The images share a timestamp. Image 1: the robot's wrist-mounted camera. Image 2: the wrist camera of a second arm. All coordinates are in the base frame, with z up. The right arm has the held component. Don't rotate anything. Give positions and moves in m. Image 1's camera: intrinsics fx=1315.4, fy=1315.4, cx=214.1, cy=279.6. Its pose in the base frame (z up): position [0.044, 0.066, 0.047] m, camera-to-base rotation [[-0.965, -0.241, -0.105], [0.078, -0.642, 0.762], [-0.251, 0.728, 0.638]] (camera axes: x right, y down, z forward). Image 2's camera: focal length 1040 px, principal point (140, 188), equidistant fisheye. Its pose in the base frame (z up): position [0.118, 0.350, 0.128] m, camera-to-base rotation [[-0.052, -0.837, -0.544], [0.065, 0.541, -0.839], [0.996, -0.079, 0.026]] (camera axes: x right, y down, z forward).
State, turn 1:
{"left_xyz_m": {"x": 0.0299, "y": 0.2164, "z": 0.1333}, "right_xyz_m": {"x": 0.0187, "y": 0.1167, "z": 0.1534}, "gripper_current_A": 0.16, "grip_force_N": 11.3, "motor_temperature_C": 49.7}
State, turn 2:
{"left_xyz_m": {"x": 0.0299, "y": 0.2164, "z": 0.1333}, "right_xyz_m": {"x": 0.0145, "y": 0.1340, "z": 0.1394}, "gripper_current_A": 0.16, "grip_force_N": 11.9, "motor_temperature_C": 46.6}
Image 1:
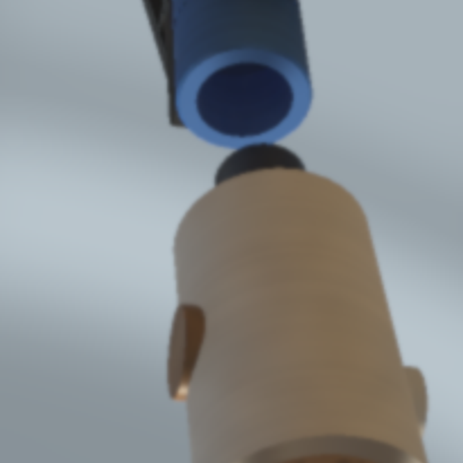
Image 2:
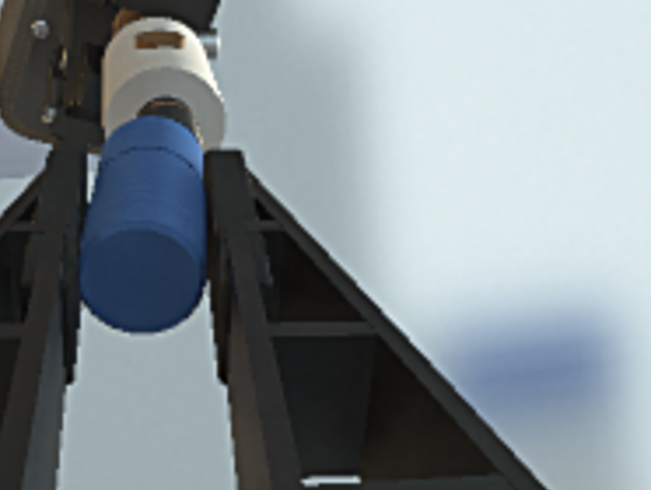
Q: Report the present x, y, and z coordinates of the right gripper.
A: {"x": 0.0145, "y": 0.1340, "z": 0.1394}
